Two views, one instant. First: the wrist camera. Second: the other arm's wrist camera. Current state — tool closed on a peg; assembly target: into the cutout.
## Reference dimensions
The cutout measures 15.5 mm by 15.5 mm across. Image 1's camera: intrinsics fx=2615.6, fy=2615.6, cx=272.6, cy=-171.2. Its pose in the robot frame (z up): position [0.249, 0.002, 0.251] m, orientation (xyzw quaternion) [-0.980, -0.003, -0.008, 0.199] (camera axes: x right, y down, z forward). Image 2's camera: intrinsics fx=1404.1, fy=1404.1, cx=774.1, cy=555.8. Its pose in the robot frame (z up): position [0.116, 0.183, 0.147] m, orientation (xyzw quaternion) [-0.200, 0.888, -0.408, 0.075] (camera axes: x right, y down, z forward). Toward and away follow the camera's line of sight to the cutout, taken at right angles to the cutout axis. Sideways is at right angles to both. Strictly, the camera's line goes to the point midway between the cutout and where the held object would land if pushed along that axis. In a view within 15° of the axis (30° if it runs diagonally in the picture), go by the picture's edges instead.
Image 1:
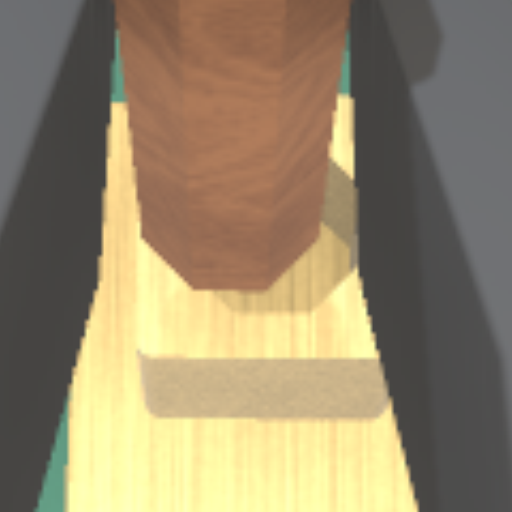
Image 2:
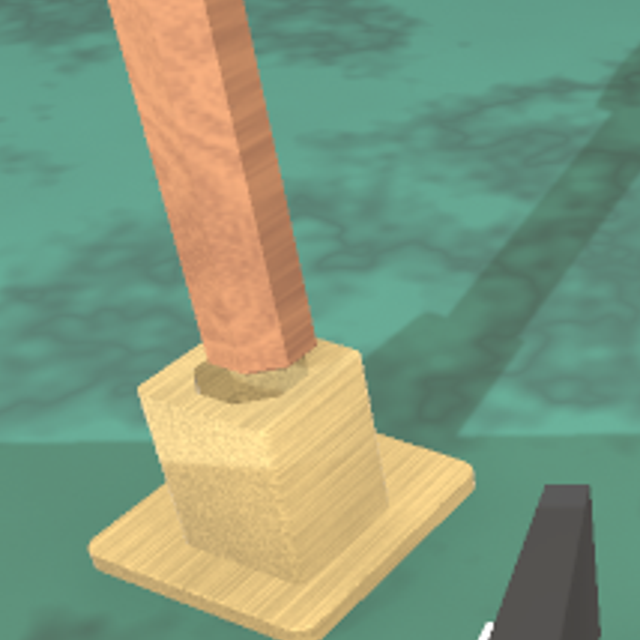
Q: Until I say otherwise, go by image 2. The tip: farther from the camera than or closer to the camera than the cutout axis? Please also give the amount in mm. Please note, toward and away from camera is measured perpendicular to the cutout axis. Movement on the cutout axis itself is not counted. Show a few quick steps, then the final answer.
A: Image 2: tip at (262, 347), cutout at (251, 371)
Image 1: tip at (230, 206), cutout at (271, 223)
Let g be the gap along the axis, d the offset away from image 2's camera, and s the offset to the right in image 2
s ≈ 2.3 mm
In image 2 it looks 3.0 mm out along the axis: 0.85 g + 0.53 d = 3.0
In image 1 it looks -3.5 mm across the axis (right is positive): 0.77 d - 0.63 s = -3.5
Solving: g = 5.2 mm, d = -2.7 mm
Final answer: 2.7 mm closer
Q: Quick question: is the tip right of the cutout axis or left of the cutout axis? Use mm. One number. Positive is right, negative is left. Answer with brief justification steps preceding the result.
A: Tip at (262, 347), cutout at (251, 371)
Gap along the axis ≈ 5.2 mm
Pushed straight in, it lands at (270, 378)
Its miss has a component of 16.8 px right
Scale that way ≈ 7.3 px/mm
Offset = 16.8 / 7.3 = 2.3 mm
Final answer: +2.3
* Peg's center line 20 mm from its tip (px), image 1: (231, 139)
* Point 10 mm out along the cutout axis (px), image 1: (273, 193)
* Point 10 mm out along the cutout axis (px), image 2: (235, 311)
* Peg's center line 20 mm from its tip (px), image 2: (230, 218)
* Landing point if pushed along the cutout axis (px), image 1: (230, 222)
